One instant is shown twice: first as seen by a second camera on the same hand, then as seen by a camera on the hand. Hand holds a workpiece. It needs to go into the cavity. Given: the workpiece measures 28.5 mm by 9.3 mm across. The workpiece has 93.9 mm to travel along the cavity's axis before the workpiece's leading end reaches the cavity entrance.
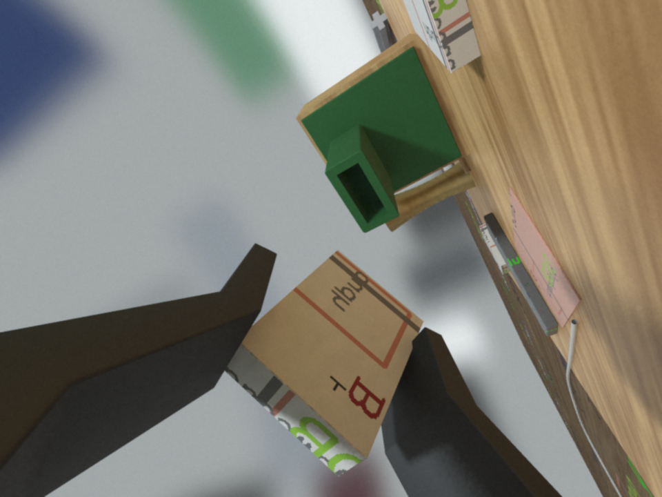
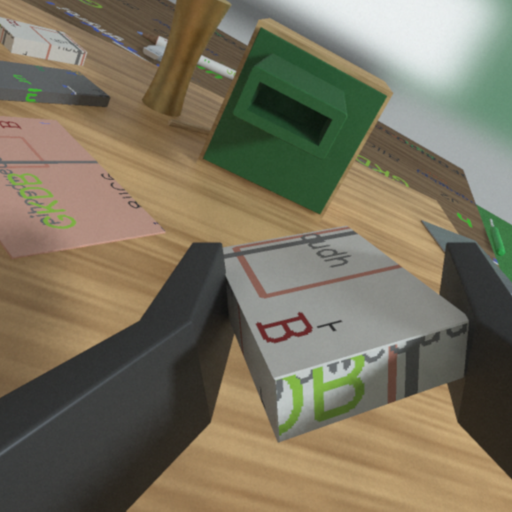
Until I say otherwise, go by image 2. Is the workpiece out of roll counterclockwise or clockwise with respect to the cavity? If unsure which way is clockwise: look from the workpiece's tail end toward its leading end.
Counterclockwise

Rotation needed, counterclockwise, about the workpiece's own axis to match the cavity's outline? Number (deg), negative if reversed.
-28

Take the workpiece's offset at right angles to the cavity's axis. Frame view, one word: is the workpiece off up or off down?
down

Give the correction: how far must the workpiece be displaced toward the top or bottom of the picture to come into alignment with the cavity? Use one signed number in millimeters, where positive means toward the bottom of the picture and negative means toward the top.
-9.7 mm

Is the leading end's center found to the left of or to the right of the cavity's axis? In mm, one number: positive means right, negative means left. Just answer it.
6.8

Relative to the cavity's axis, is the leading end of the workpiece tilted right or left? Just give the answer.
Left

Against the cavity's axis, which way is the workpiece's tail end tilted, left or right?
Right

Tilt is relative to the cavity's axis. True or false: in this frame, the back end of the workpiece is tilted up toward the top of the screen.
True

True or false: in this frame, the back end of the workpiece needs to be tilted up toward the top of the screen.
False
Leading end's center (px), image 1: (370, 295)
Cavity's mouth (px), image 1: (363, 194)
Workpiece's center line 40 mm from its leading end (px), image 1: (291, 405)
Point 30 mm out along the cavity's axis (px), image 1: (364, 222)
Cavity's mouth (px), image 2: (289, 114)
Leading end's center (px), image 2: (285, 257)
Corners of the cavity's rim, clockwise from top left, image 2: (259, 81), (332, 119), (318, 146), (246, 109)
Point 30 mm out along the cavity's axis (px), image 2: (282, 134)
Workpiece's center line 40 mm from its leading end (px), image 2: (378, 373)
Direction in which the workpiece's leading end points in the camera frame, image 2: [-0.40, -0.26, 0.88]
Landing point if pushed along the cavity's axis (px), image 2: (307, 138)
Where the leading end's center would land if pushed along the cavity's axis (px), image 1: (362, 172)
